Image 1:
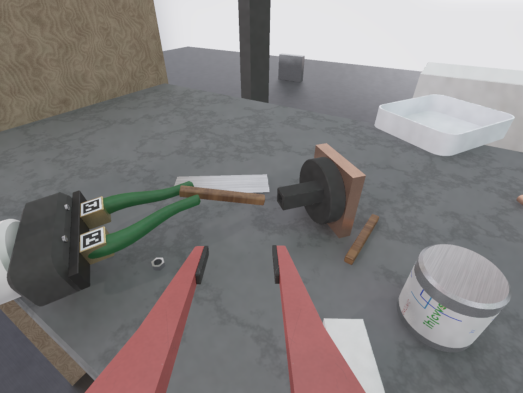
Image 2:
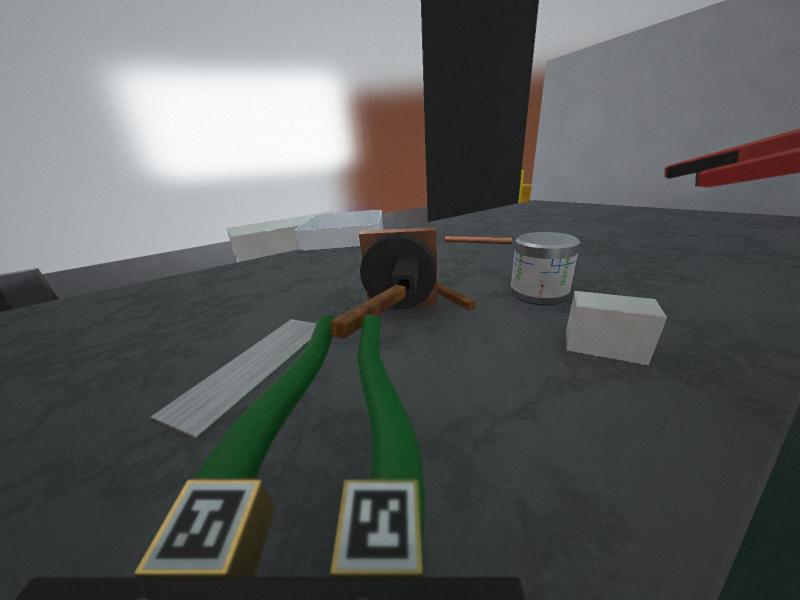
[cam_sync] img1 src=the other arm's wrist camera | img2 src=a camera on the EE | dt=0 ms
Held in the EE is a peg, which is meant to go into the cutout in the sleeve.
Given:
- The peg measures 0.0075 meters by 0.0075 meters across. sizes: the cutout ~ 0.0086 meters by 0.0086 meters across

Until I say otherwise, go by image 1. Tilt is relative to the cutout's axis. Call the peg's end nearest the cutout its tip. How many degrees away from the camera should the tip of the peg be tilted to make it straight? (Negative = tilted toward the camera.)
4°
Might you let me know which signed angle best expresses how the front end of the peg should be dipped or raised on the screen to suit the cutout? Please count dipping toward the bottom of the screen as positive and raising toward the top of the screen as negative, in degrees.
-17°
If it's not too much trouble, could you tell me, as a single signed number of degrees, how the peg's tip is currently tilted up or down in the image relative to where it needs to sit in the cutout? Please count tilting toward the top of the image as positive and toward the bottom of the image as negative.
-17°
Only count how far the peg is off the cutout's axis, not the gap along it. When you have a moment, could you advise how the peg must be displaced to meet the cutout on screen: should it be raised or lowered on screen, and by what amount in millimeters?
Lowered, 1.8 mm
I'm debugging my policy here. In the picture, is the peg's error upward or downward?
Upward
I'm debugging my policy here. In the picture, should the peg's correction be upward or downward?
Downward
